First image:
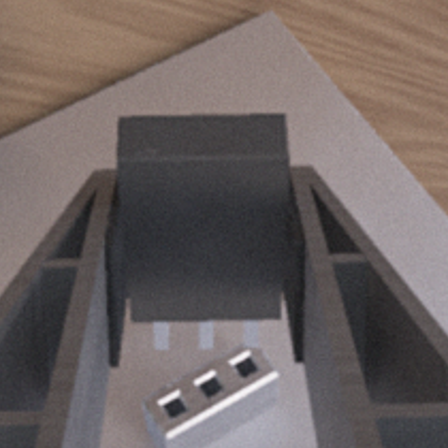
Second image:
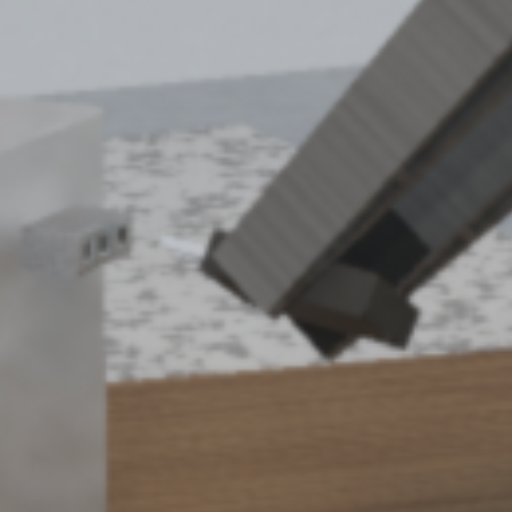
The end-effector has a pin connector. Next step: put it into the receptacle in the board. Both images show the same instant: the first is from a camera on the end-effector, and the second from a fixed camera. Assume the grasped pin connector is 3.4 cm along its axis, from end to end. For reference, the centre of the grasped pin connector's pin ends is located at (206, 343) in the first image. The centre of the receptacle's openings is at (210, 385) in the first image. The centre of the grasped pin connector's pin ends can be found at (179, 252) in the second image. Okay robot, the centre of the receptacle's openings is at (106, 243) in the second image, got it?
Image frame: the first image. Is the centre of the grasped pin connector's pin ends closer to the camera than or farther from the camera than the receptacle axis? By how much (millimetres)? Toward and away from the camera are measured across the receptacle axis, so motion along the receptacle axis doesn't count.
0.0 mm
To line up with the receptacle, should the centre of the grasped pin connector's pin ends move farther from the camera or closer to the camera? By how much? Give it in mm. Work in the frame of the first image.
0.0 mm
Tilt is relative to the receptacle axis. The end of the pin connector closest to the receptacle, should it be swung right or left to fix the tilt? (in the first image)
It should be swung right.
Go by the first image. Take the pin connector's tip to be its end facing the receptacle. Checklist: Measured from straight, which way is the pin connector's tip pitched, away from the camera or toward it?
The tip is pitched 8° toward the camera.
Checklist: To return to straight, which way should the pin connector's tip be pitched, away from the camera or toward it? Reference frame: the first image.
The tip should be pitched 8° away from the camera.
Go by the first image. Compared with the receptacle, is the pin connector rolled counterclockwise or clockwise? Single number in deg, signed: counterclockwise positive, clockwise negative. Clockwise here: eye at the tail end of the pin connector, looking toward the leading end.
-30
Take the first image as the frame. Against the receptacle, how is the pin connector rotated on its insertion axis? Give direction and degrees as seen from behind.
Clockwise 30°
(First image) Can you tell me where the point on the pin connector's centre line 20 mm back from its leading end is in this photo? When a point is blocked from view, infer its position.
(204, 230)
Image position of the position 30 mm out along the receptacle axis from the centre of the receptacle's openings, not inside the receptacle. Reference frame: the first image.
(200, 261)
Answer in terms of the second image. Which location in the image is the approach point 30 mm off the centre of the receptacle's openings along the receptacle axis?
(300, 267)
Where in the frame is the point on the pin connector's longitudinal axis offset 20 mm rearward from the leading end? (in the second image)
(303, 287)
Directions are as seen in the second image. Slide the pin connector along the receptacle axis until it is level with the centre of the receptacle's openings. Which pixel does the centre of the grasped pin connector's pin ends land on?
(106, 243)
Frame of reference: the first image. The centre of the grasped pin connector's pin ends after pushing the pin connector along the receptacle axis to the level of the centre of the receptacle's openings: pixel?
(209, 385)
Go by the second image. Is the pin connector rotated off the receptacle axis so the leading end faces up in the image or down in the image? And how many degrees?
8° up
